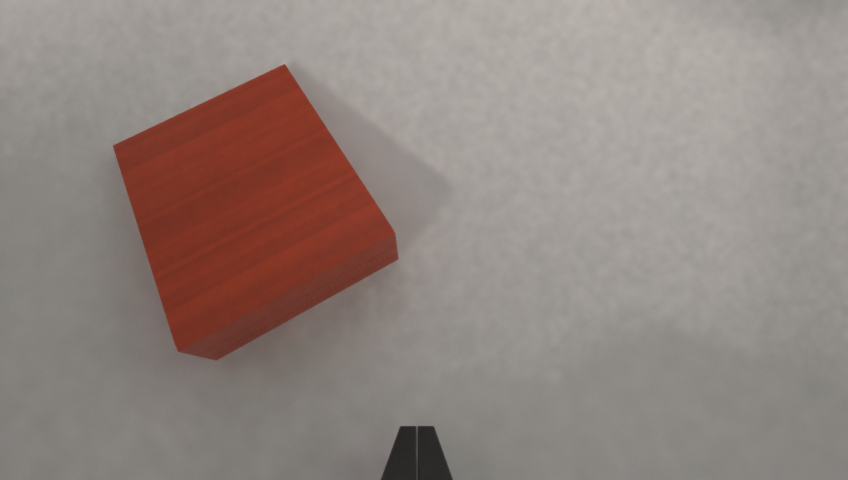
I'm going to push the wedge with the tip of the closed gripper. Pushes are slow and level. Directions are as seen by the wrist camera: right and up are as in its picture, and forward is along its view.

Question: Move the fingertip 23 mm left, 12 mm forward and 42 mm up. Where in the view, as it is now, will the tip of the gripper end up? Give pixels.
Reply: [322, 249]

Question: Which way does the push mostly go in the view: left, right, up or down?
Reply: up

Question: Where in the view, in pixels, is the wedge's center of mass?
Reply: [260, 219]

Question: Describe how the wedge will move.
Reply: It slides, and turns counterclockwise by about 10° (seen from above).

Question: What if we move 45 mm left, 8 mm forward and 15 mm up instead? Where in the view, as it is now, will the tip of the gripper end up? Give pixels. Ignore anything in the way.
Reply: [226, 364]
